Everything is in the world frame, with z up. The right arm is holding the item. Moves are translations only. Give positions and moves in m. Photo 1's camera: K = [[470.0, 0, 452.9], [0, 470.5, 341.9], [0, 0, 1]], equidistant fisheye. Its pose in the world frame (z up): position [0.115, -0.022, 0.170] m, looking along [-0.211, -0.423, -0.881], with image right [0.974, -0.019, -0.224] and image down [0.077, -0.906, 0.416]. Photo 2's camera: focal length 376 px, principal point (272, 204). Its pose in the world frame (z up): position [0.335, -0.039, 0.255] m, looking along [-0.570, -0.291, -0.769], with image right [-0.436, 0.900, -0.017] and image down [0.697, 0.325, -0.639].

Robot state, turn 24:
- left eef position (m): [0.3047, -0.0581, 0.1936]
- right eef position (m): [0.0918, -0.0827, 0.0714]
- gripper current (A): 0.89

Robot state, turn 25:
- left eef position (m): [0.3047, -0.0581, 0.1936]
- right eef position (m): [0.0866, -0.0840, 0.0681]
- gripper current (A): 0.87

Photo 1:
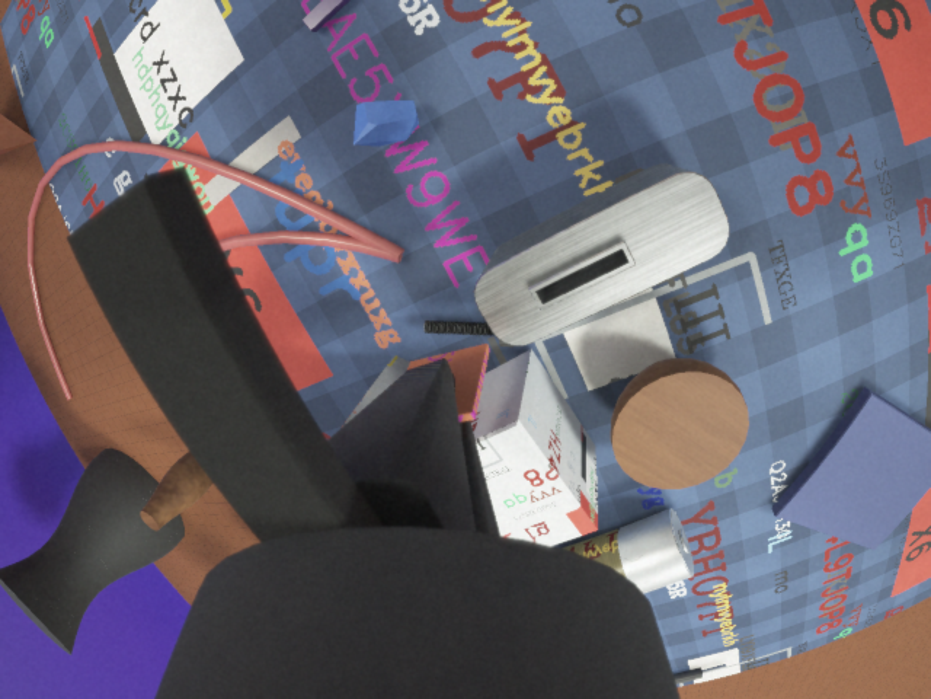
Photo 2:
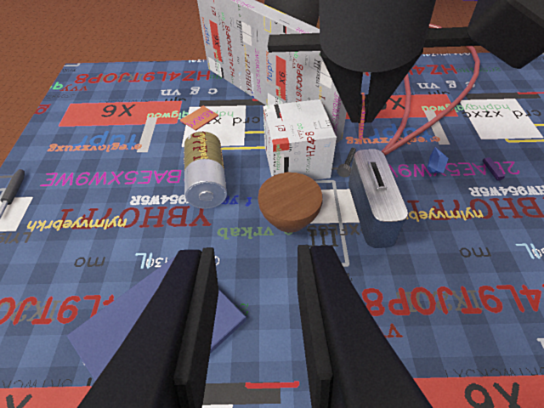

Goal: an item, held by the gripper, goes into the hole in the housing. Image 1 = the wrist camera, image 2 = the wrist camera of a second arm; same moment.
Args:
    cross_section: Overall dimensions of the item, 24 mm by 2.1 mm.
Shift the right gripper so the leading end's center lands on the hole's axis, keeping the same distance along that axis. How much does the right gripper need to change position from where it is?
[0.0359, 0.0251, 0.0000]
